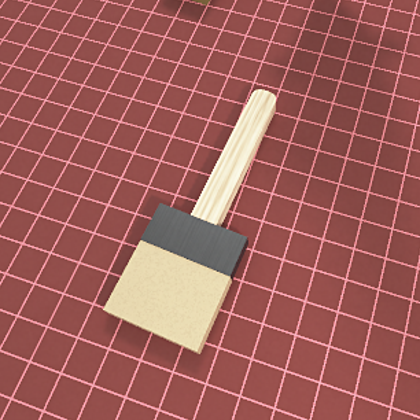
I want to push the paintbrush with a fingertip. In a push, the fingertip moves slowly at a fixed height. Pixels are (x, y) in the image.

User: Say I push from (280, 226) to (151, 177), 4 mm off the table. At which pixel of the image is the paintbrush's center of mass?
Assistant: (200, 230)

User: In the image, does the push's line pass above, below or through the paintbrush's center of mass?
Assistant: Above it

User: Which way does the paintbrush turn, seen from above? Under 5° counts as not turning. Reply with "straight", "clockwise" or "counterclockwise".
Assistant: counterclockwise
